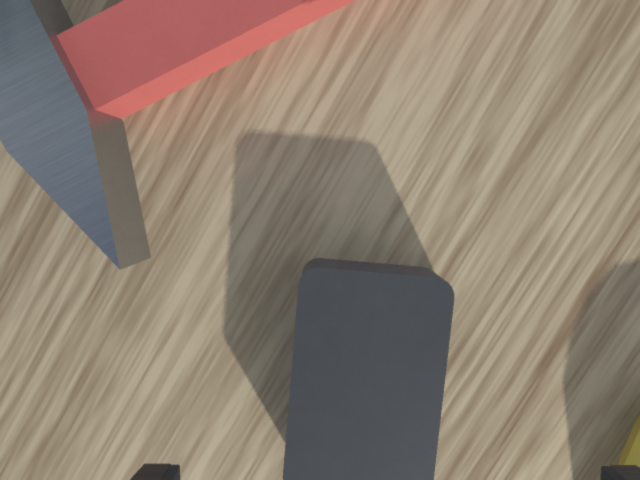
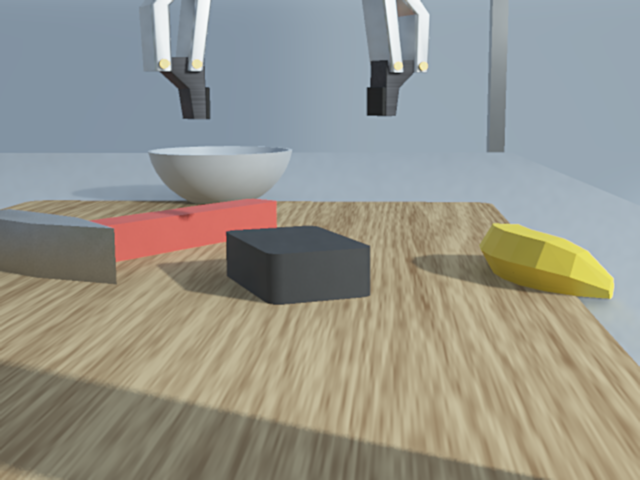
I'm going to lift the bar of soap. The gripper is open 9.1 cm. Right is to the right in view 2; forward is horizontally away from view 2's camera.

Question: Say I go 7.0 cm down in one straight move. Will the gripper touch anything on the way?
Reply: No
